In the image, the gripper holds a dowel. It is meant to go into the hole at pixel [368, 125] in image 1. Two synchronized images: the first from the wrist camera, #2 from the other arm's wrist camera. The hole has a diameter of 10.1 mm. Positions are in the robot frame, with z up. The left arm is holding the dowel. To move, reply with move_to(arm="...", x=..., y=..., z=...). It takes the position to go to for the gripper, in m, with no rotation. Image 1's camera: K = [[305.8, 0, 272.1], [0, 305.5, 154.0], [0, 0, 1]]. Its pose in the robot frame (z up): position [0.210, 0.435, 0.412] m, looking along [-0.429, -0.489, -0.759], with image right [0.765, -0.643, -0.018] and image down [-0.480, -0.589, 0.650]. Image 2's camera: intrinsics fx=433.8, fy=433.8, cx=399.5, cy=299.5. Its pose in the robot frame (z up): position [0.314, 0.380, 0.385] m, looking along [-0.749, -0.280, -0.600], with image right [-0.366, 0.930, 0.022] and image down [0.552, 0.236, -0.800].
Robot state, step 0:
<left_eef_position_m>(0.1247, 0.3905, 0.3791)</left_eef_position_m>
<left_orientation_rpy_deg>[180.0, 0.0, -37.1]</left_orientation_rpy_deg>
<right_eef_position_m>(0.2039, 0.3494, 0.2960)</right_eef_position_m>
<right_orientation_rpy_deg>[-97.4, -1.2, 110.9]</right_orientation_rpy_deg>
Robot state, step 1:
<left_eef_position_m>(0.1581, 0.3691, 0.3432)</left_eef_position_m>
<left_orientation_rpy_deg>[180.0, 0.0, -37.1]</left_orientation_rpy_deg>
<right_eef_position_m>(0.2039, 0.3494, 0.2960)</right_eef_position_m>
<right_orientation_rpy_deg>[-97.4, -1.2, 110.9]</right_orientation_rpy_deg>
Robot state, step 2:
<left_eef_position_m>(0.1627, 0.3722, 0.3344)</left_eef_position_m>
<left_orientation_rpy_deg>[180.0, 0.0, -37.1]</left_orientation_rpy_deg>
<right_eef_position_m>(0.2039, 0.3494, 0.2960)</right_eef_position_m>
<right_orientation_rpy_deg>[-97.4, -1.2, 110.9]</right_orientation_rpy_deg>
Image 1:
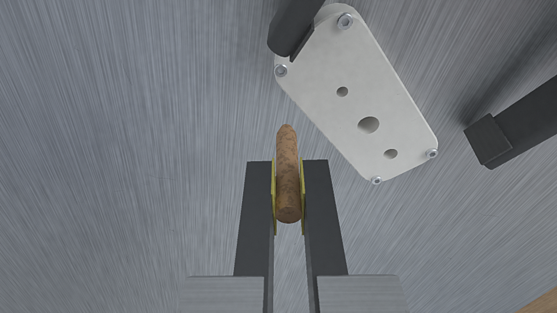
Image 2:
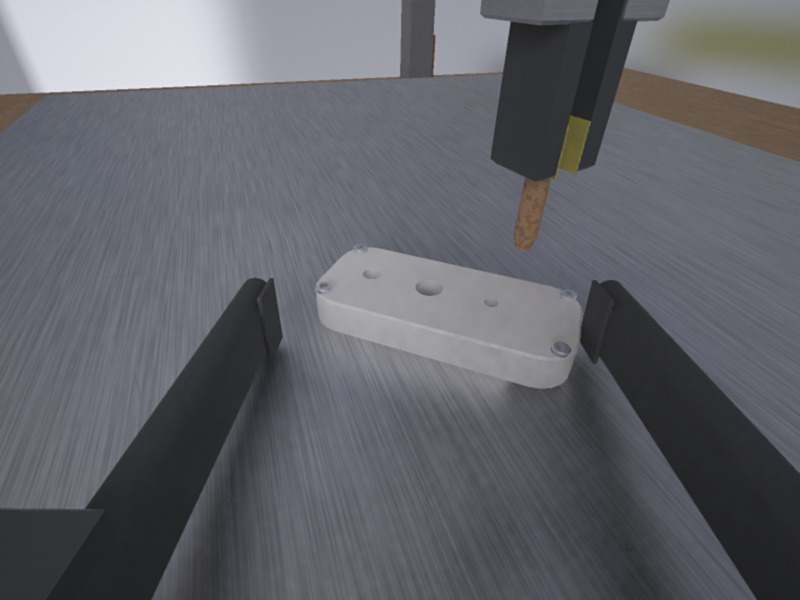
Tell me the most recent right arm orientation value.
[-97.4, -1.2, 110.9]

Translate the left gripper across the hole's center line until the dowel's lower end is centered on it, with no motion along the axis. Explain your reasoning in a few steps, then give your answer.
Now at (0.1627, 0.3722, 0.3344)
Move by (0.0269, -0.0279, 0.0000)
x: 0.1627 + 0.0269 = 0.1896
y: 0.3722 - 0.0279 = 0.3443
z: 0.3344 + 0.0000 = 0.3344
Answer: move_to(arm="left", x=0.1896, y=0.3443, z=0.3344)
